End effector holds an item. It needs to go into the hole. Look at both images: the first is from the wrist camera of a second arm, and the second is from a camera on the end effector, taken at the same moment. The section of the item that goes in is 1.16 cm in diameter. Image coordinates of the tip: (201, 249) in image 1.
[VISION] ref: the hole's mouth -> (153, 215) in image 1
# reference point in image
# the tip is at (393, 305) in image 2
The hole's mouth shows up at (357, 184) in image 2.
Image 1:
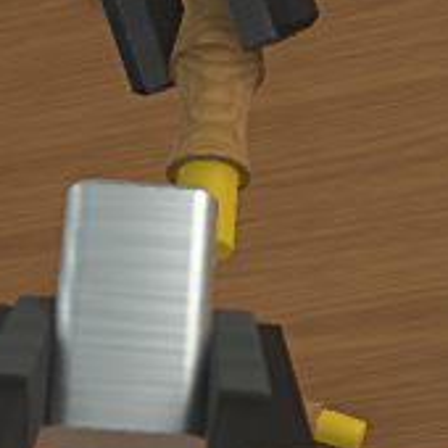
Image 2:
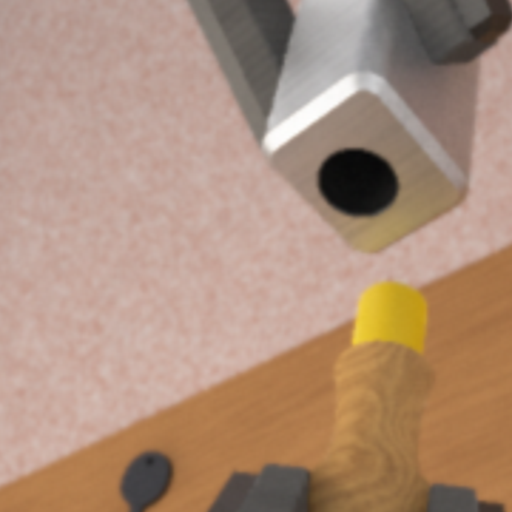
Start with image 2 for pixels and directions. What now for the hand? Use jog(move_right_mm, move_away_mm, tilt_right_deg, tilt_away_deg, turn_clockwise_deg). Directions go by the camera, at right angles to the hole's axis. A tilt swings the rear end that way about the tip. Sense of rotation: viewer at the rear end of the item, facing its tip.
jog(-8.7, -20.5, 0, -2, 0)
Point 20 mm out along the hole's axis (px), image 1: (161, 107)
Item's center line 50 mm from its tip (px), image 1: (220, 21)
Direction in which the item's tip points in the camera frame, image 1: [-0.09, 0.96, -0.27]
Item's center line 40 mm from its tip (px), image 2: (367, 502)
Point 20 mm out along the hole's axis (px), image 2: (341, 275)
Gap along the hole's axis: 3 mm
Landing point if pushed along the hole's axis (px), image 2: (395, 293)
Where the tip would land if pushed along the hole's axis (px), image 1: (201, 264)
